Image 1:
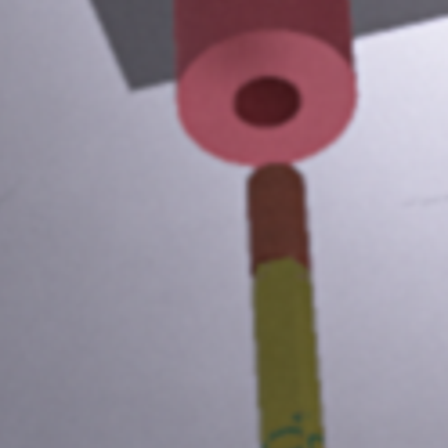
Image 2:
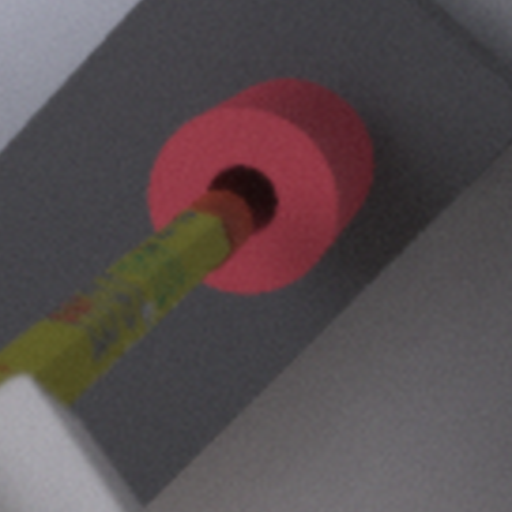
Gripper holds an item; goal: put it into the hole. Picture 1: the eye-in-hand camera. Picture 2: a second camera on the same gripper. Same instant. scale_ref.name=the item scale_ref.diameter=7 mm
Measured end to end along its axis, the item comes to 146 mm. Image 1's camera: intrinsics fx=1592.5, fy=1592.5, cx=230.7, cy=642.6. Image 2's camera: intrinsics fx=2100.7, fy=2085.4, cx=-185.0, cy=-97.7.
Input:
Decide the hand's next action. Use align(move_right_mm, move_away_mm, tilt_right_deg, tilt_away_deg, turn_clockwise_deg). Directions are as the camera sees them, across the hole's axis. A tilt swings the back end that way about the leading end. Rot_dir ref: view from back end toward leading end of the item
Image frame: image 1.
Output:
align(-0.3, 0.3, 0, 0, 0)
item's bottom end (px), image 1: [274, 177]
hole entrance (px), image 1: [267, 102]
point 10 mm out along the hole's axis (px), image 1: [271, 167]
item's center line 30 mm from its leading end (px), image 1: [288, 393]
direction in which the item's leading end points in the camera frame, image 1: [-0.04, -0.89, 0.45]
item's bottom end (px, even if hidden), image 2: [222, 220]
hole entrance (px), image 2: [241, 200]
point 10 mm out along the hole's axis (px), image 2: [226, 213]
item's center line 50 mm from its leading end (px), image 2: [120, 307]
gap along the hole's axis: 12.0 mm
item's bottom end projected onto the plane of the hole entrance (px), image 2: [240, 204]
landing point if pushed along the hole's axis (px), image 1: [270, 100]
